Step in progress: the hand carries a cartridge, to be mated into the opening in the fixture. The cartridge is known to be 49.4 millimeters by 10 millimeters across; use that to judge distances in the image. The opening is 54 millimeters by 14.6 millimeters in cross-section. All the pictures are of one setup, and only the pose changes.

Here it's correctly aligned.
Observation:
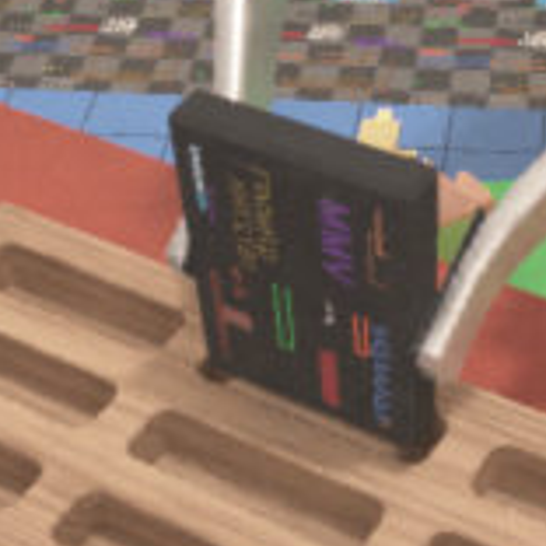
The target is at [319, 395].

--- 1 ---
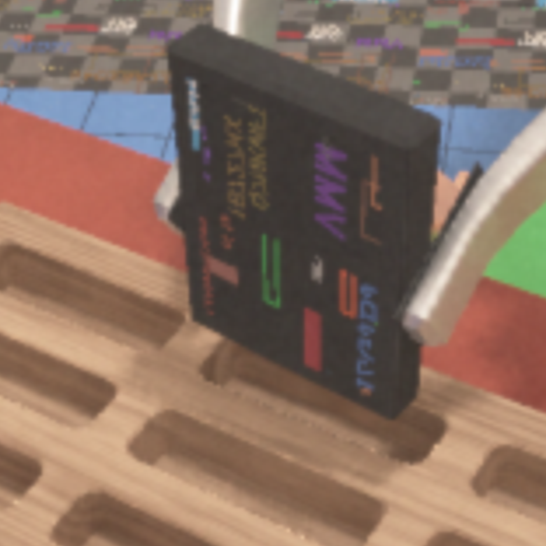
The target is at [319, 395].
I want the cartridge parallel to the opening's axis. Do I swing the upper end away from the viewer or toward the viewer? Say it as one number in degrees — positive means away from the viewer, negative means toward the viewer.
-1.3
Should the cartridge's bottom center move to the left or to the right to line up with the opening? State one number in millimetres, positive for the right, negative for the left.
2.9
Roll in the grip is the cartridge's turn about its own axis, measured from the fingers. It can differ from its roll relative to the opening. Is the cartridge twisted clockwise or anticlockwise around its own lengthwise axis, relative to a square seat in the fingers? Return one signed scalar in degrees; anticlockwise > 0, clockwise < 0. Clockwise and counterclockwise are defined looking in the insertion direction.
0.1
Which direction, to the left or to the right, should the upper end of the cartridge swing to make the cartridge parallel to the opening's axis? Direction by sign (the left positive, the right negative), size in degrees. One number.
3.6
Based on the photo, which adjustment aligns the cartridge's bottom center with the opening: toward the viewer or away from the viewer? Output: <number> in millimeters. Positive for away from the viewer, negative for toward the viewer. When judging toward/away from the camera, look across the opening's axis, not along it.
0.6
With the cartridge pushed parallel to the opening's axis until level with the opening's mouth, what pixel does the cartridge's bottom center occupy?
[305, 398]

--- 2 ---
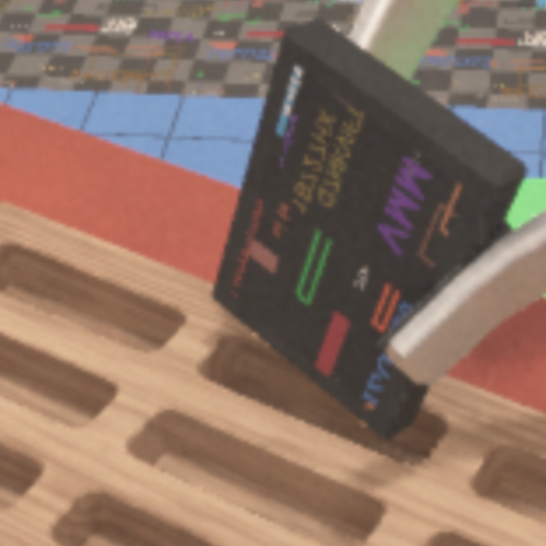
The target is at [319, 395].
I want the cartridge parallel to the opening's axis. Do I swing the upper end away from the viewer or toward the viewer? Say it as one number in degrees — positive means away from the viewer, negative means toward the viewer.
-2.7
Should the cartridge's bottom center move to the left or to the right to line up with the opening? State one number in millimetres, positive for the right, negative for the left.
1.5
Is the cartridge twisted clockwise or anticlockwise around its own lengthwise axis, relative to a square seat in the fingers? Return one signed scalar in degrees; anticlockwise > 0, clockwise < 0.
20.2
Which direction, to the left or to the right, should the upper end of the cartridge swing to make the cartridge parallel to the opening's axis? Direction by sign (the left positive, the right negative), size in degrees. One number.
18.9
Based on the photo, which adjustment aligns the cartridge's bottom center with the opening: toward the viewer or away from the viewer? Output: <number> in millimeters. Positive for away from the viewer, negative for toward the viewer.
-4.0
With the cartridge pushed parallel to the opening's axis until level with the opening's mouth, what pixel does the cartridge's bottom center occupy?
[310, 381]

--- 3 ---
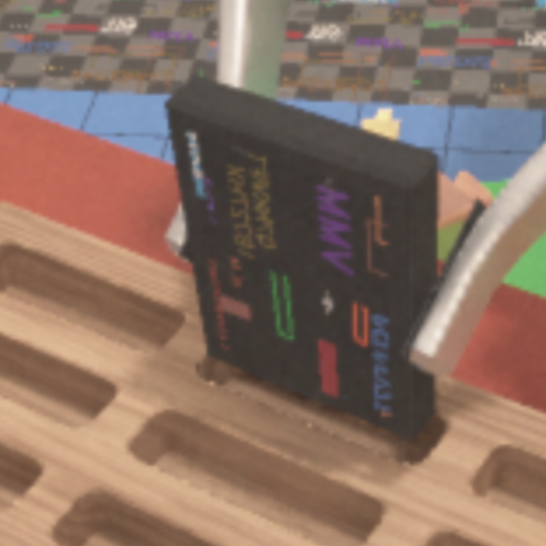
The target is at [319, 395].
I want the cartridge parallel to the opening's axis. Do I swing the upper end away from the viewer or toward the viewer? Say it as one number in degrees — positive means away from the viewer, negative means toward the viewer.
0.0
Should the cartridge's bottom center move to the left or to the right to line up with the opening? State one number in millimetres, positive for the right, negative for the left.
0.0
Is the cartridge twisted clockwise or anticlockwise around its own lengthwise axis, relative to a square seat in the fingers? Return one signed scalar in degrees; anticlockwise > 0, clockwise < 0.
3.3
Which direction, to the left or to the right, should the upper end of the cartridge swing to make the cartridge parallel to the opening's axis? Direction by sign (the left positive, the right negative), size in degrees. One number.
0.0
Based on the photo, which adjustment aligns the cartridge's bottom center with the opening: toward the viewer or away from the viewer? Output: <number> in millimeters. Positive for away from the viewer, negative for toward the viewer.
0.0
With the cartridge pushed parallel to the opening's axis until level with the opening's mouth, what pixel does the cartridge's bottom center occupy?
[319, 395]

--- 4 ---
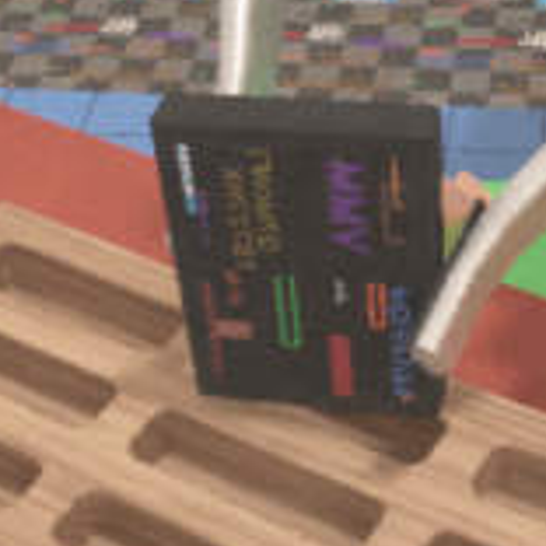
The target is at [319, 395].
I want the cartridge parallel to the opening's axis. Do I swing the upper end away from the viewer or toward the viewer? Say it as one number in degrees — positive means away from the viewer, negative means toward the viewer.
-6.9
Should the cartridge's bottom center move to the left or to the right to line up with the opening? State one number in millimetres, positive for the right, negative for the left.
-0.3
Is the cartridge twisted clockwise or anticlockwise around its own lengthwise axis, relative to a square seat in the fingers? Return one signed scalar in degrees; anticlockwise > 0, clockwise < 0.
19.1
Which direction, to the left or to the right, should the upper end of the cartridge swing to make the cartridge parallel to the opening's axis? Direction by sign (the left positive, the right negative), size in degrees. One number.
-0.9
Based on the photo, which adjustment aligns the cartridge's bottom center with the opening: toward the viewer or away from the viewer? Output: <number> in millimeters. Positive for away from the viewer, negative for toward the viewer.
3.7
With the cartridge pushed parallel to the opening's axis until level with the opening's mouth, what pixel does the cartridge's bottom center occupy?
[322, 408]

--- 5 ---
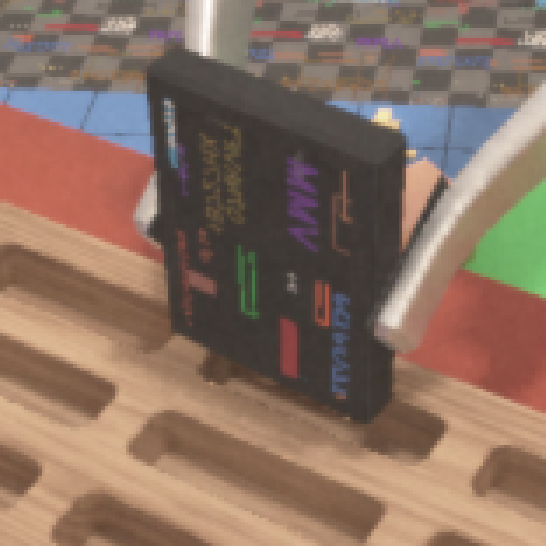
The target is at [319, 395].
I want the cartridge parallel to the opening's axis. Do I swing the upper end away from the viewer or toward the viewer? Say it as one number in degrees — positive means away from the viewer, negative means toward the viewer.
-1.7
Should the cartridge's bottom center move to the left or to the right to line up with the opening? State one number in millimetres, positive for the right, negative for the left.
7.6
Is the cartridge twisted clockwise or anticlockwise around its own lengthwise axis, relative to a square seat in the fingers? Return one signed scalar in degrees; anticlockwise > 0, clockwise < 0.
0.0
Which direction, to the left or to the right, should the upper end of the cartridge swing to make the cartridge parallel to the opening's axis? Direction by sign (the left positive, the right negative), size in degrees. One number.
3.6
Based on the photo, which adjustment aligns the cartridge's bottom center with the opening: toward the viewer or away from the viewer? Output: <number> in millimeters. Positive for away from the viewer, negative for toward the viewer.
-5.4
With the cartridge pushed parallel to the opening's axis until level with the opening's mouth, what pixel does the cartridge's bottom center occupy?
[280, 379]

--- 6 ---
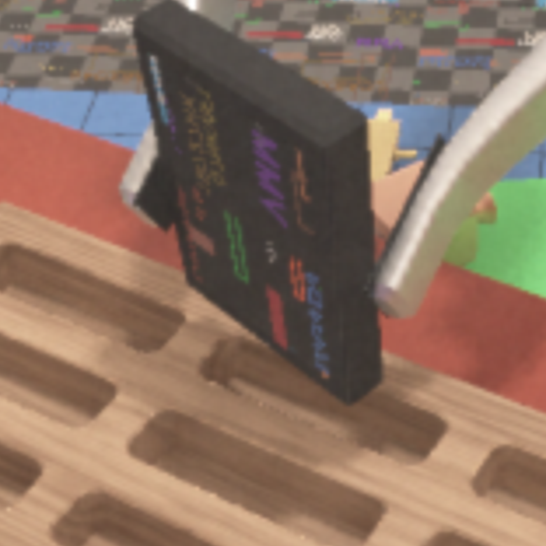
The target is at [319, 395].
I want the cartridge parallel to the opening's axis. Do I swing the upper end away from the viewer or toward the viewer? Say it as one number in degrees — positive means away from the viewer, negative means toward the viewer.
1.9
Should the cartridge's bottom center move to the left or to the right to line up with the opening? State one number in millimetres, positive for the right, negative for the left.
6.4
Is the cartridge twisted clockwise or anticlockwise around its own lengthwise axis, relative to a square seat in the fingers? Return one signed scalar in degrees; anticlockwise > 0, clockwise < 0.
-15.7
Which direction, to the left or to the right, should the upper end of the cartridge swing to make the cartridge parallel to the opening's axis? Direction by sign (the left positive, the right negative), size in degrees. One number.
-1.4
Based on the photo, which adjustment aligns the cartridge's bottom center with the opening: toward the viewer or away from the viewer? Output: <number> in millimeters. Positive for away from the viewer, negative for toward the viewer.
-4.6
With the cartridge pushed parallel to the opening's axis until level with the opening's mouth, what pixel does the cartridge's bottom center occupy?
[287, 381]
